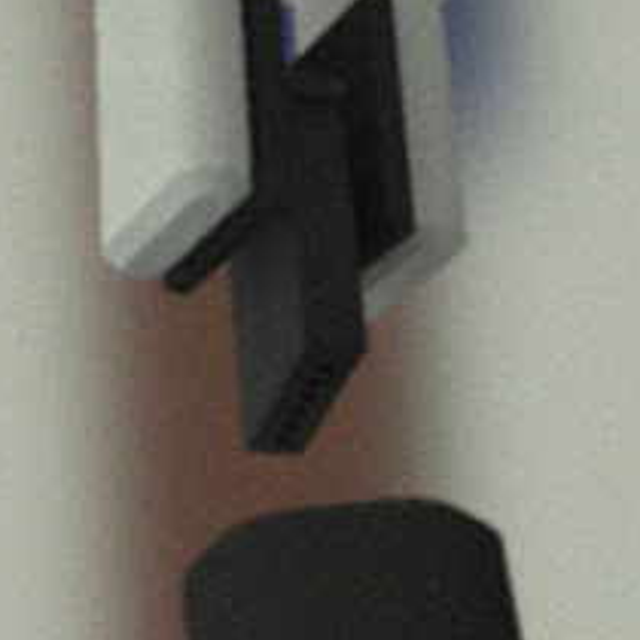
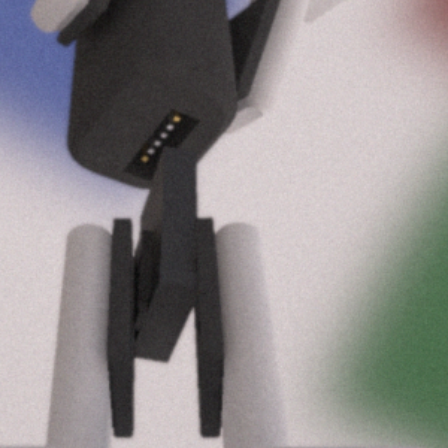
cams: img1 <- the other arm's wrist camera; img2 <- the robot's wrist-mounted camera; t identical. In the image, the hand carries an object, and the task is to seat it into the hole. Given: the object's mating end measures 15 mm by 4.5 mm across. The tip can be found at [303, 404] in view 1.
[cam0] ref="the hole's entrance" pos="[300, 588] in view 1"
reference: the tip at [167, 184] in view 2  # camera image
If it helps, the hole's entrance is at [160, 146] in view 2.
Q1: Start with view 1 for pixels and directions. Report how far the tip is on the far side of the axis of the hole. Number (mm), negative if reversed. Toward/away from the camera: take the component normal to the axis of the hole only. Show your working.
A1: View 1: tip at [303, 404], hole at [300, 588]
View 2: tip at [167, 184], hole at [160, 146]
Let g be the gap along the axis, d the offset away from view 1's camera, and s the offset to the right in view 1
s ≈ 2.0 mm
In view 1 it looks 12.5 mm out along the axis: 0.92 g - 0.4 d = 12.5
In view 2 it looks 5.2 mm out along the axis: 0.73 g + 0.57 d - 0.39 s = 5.2
Solving: g = 11.7 mm, d = -4.4 mm
Answer: -4.4

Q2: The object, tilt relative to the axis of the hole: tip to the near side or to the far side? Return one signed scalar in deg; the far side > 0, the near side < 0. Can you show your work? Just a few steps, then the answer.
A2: Tip at [303, 404]
10 mm back along its center line: [291, 284]
If it were straight, that would be at [286, 284]
The difference has a component of 0.5 px to the far side
At about 7.62 px/mm, that's 0.5 / 7.62 = 0.1 mm
Its tail end leans asin(0.1 / 10) = 1° that way, so its tip points to the near side
Answer: -1

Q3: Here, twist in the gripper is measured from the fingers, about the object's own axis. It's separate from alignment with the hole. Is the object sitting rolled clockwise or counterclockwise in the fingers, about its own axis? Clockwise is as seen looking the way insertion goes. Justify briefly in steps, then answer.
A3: Across its tip, its midline runs from [272, 402] to [334, 407]
Square in the fingers, that would run from [275, 398] to [331, 411]
So it's rolled about 14° clockwise
Answer: clockwise

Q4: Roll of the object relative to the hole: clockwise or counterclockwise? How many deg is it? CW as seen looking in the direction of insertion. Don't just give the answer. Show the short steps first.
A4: Across its tip, its midline runs from [272, 402] to [334, 407]
Matched to the hole, that would run from [271, 406] to [335, 402]
So it's rolled about 16° counterclockwise
Answer: 16° counterclockwise
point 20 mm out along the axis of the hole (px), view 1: [266, 339]
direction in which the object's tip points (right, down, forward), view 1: [0.09, 0.87, -0.48]
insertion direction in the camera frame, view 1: [0.13, 0.87, -0.48]
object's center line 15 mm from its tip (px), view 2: [165, 273]
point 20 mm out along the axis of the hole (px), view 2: [162, 253]
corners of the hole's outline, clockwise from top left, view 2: [171, 108], [200, 120], [150, 181], [122, 171]
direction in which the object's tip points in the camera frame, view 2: [0.06, -0.67, 0.74]
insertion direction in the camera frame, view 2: [0.02, -0.68, 0.73]
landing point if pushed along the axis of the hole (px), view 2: [166, 124]
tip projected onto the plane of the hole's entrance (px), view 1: [325, 557]
